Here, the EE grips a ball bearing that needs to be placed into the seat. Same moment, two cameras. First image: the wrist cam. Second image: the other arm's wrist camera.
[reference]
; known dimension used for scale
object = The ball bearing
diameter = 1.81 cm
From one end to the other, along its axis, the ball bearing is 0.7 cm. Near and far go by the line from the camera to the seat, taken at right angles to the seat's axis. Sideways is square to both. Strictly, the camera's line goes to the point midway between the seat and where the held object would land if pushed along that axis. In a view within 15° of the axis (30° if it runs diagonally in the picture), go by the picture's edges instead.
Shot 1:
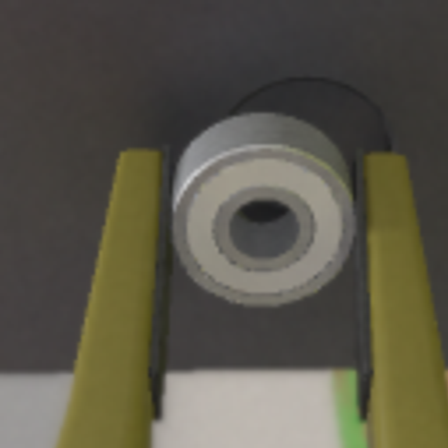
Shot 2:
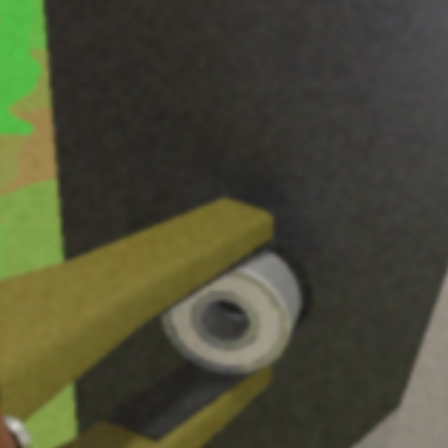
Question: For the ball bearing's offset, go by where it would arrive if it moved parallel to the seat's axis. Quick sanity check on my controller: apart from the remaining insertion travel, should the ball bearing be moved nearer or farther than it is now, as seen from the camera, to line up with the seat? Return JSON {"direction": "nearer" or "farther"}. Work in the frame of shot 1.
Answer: {"direction": "farther"}
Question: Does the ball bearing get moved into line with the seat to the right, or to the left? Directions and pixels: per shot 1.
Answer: right
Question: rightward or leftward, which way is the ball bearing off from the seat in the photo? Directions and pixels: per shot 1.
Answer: leftward
